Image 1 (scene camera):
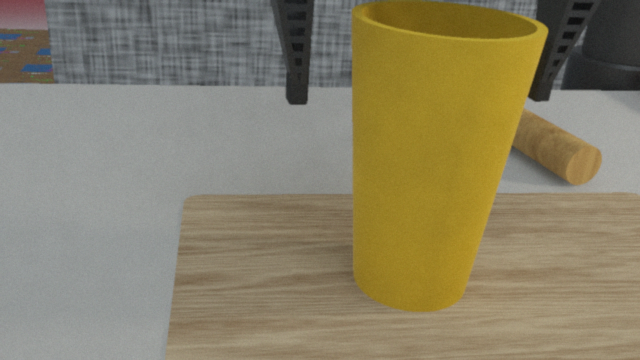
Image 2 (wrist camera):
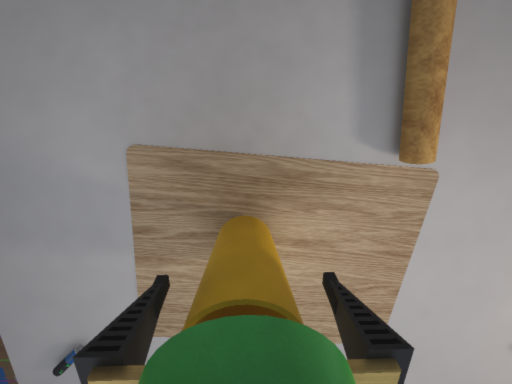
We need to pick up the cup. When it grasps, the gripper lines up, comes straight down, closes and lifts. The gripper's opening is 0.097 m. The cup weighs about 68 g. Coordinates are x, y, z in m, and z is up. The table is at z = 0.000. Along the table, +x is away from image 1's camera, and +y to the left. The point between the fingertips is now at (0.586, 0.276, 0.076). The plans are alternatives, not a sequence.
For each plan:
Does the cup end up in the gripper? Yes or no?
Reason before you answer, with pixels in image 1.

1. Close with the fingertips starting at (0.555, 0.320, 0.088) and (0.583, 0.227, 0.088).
Open fingertips: (316, 87) and (548, 80)
Their height above the table: 0.088 m
Way in: clear.
The fingers overlap it by 0.025 m from their tips.
Width at the pads: 0.068 m
Once gripped, the pads press on it head-on.
Weight: about 68 g
Center of mass: (425, 163), 0.003 m horizontally from the middle of where it's gripped
The pads can hold that.
Answer: Yes

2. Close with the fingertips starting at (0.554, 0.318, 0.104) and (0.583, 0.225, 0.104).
Open fingertips: (326, 44) and (563, 41)
Their height above the table: 0.104 m
Way in: clear.
The fingers overlap it by 0.009 m from their tips.
Width at the pads: 0.069 m
Once gripped, the pads press on it head-on.
Weight: about 68 g
Center of mass: (425, 163), 0.003 m horizontally from the middle of where it's gripped
The pads can hold that.
Answer: Yes
